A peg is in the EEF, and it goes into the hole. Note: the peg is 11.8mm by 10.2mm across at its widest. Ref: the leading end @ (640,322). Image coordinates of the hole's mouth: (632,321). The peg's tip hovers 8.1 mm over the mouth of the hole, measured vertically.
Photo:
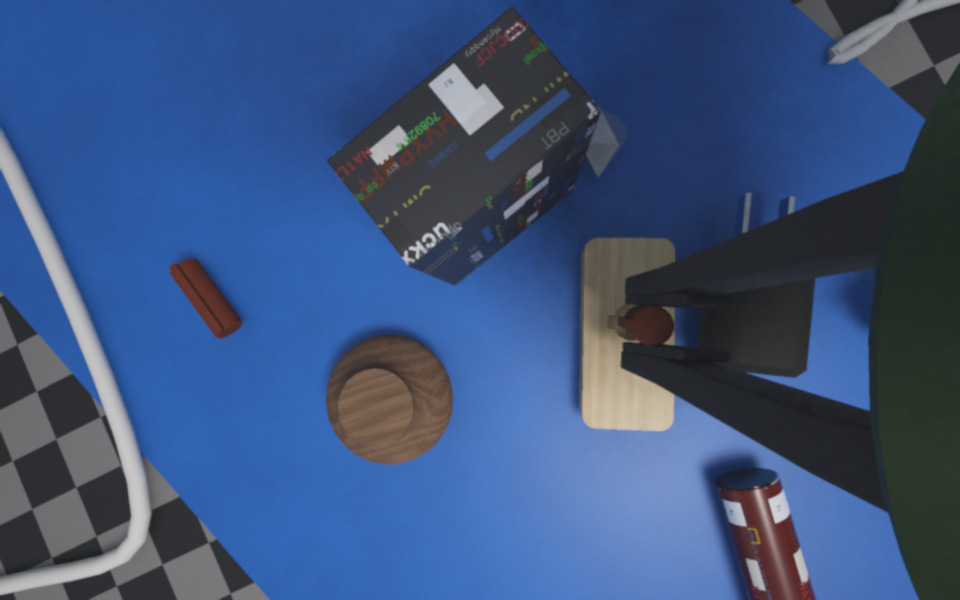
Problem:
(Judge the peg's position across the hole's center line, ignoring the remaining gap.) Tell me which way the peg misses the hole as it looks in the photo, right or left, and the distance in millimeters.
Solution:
Right, 1 millimeter
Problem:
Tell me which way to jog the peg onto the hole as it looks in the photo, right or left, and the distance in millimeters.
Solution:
Left, 1 millimeter
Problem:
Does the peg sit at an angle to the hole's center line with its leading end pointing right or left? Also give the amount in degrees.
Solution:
right, 6°
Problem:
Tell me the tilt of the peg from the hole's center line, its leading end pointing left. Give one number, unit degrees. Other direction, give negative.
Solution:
-6
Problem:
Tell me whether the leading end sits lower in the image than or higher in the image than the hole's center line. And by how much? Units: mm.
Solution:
0 mm
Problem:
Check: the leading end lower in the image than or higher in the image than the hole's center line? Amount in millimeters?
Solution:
0 mm
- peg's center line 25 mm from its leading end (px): (650,325)
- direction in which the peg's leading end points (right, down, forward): [0.20, 0.01, 0.98]
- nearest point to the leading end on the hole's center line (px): (637,322)
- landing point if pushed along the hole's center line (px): (635,321)
